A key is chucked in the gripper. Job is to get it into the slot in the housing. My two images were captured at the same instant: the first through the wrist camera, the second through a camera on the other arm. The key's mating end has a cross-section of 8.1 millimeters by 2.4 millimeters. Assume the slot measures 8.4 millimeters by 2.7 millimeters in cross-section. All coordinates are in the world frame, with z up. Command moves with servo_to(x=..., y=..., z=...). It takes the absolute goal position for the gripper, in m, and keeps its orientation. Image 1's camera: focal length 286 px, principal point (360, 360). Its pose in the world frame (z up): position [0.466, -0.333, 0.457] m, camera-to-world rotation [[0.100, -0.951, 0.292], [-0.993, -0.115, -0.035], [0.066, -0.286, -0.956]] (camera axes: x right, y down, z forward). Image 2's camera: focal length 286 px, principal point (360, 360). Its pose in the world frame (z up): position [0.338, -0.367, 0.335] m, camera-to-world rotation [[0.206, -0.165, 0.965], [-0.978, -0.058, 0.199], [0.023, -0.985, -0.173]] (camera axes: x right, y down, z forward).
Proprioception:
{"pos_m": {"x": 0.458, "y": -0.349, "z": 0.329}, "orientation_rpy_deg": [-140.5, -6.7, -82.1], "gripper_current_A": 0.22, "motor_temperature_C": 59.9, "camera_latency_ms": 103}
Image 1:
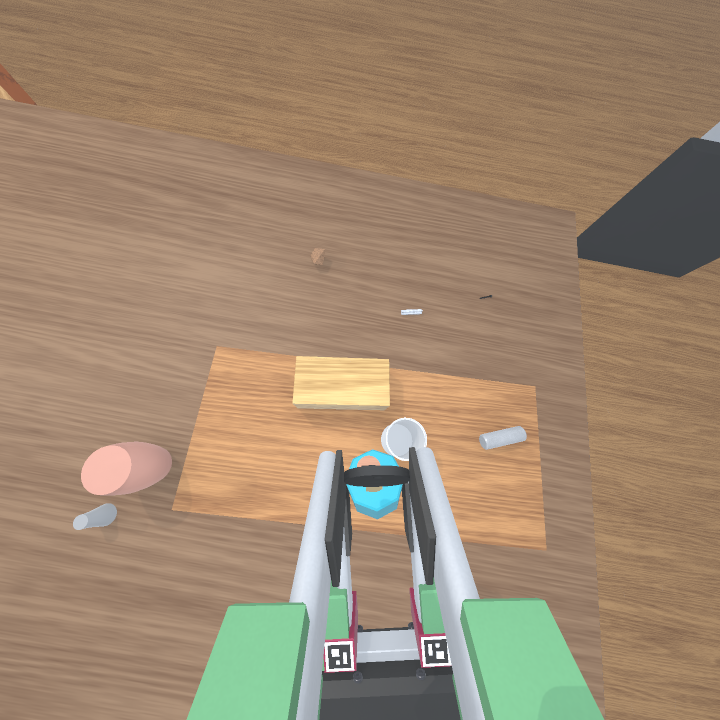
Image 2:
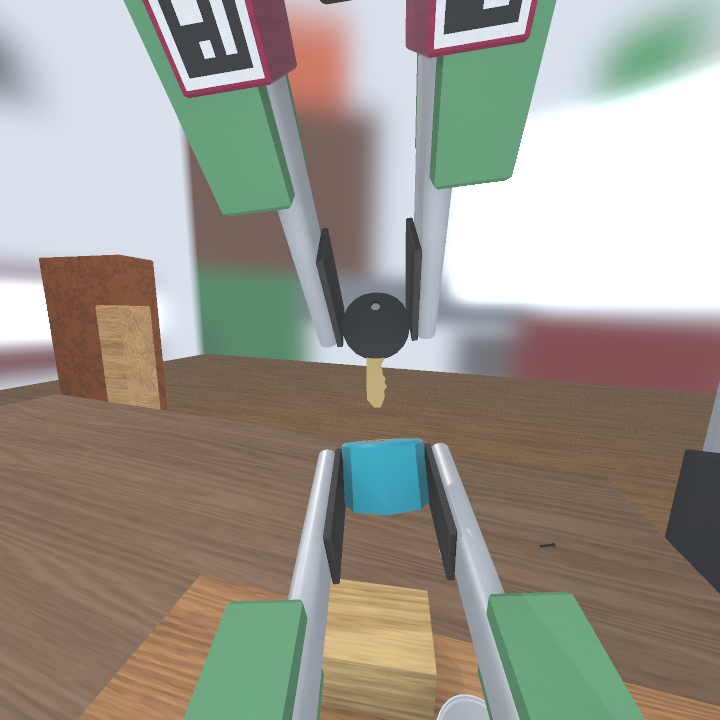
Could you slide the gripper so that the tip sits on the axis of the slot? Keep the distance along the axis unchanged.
servo_to(x=0.472, y=-0.345, z=0.323)
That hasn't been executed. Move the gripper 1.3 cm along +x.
servo_to(x=0.471, y=-0.349, z=0.329)
